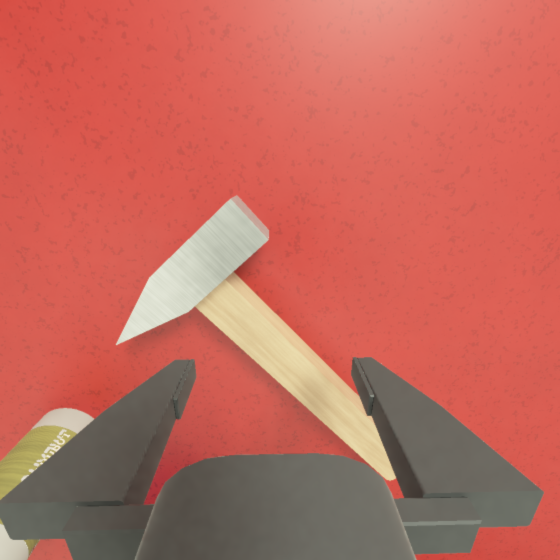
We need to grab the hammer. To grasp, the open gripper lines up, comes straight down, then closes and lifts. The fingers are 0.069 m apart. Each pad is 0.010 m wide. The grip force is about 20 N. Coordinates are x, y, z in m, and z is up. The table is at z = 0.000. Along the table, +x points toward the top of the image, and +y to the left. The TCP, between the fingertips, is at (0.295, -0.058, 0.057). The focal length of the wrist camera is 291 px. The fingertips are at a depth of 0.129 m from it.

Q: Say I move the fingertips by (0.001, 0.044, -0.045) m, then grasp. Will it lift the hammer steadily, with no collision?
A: No.

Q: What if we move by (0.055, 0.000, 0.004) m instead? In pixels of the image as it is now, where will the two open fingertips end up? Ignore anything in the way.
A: (178, 248) and (365, 247)
